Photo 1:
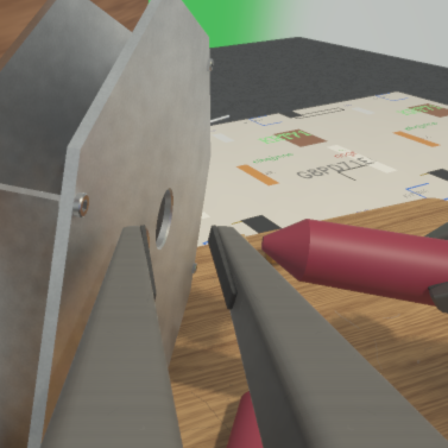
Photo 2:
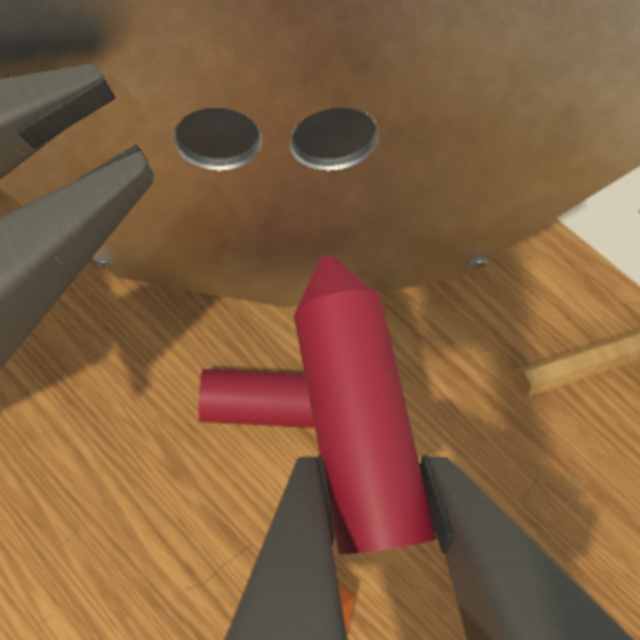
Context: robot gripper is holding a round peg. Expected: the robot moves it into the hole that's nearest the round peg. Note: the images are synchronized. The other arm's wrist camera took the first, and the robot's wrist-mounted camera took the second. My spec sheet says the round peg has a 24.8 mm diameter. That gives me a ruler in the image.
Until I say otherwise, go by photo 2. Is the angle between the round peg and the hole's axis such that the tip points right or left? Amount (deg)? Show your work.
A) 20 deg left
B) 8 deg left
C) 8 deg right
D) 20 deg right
Tip at (327, 260)
50 mm back along its center line: (362, 431)
If it were straight, that would be at (335, 431)
The difference has a component of 27.5 px right
At about 3.85 px/mm, that's 27.5 / 3.85 = 7.1 mm
Its back end leans asin(7.1 / 50) = 8° that way, so its tip points left
Answer: B

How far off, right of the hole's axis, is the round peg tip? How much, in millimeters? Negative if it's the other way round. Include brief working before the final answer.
Tip at (327, 260), hole at (334, 141)
Gap along the axis ≈ 41.1 mm
Pushed straight in, it lands at (321, 141)
Its miss has a component of 12.6 px left
Scale that way ≈ 3.3 px/mm
Offset = 12.6 / 3.3 = 3.8 mm
Answer: -3.8

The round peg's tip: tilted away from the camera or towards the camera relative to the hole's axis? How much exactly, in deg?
Towards, 5 deg

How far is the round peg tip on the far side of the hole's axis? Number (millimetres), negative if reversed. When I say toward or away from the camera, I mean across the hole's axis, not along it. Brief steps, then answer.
Photo 2: tip at (327, 260), hole at (334, 141)
Photo 1: tip at (262, 242), hole at (164, 218)
Let g be the gap along the axis, d the offset away from photo 2's camera, and s the offset to the right in photo 2
s ≈ -3.8 mm
In photo 2 it looks 31.4 mm out along the axis: 0.77 g + 0.63 d + 0.01 s = 31.4
In photo 1 it looks 2.0 mm across the axis (down is positive): 0.76 d - 0.65 s = 2.0
Solving: g = 41.3 mm, d = -0.6 mm
Answer: -0.6
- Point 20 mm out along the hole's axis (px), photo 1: (211, 227)
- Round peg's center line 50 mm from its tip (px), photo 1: (402, 266)
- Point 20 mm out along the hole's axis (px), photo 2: (337, 197)
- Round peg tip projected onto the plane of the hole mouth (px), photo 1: (162, 222)

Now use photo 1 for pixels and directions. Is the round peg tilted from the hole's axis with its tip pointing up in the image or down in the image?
Down

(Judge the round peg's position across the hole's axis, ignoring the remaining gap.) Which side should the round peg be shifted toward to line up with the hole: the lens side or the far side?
the far side

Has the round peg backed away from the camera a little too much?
No

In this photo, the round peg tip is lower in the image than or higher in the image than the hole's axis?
Lower
